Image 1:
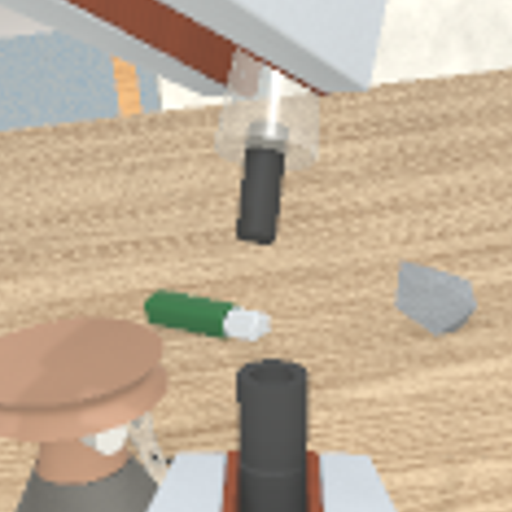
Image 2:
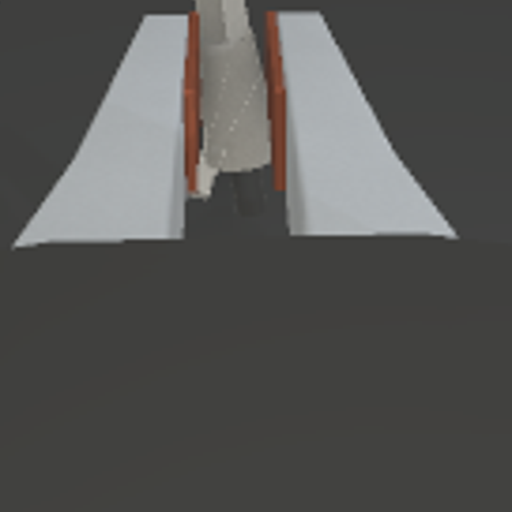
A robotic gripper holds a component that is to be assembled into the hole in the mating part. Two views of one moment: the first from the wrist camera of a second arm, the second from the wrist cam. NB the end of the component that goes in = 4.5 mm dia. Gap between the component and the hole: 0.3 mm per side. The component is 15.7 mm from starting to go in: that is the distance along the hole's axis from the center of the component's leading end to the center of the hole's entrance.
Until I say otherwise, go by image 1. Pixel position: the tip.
(255, 239)
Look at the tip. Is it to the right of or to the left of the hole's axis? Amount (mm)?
1.9 mm left
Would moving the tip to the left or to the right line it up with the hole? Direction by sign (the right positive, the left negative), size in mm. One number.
+1.9
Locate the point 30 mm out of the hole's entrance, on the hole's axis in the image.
(273, 110)
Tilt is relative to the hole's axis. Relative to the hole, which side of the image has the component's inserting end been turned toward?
Left
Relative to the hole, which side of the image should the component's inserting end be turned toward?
Right
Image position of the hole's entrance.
(272, 374)
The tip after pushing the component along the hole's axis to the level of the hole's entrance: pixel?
(256, 369)
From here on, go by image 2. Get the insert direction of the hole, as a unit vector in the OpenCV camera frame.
[-0.19, 0.62, 0.76]
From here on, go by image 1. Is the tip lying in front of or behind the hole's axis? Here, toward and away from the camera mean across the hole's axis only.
behind
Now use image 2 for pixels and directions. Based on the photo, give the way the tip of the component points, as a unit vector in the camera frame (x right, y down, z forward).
[0.12, 0.92, 0.37]
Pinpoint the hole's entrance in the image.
(247, 261)
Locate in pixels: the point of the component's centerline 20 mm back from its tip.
(233, 88)
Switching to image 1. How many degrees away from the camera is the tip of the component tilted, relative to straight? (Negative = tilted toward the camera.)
-33°
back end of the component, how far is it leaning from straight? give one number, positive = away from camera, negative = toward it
+33°
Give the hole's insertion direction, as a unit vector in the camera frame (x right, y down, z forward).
[-0.01, 0.85, 0.52]
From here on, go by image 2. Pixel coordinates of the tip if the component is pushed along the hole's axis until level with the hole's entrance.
(234, 262)
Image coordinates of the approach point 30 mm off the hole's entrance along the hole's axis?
(284, 155)
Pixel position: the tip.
(251, 210)
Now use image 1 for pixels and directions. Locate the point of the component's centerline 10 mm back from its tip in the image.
(265, 150)
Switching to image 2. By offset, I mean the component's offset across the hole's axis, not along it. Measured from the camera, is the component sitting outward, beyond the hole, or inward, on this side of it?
Inward
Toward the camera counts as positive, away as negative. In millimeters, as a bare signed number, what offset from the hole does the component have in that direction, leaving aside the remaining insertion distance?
1.0
